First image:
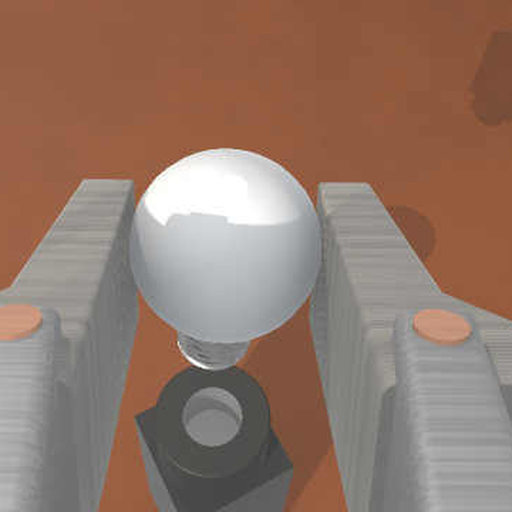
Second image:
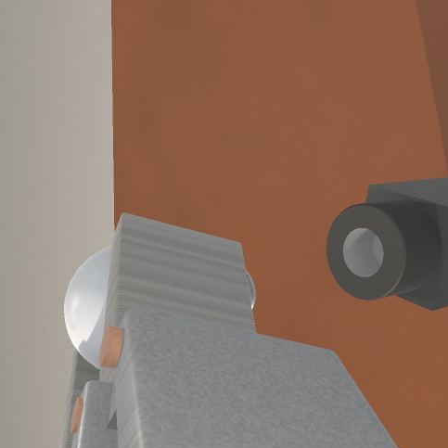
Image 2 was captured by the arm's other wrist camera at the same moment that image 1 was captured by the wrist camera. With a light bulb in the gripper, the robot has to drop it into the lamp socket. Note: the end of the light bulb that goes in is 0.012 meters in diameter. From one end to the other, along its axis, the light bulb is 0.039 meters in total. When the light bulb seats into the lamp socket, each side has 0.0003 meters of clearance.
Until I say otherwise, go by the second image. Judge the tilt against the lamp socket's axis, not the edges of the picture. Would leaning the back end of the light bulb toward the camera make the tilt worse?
Yes
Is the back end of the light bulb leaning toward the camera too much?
Yes
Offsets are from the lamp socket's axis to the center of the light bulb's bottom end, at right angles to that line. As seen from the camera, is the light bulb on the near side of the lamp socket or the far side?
near
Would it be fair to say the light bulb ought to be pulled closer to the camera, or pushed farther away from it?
pushed
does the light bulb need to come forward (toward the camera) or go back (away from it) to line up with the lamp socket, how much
back, 3 mm
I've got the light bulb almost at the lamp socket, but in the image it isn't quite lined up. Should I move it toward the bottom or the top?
top
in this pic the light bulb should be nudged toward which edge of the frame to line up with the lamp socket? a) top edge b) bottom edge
a
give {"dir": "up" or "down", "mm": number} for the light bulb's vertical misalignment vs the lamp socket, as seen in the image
{"dir": "down", "mm": 3}
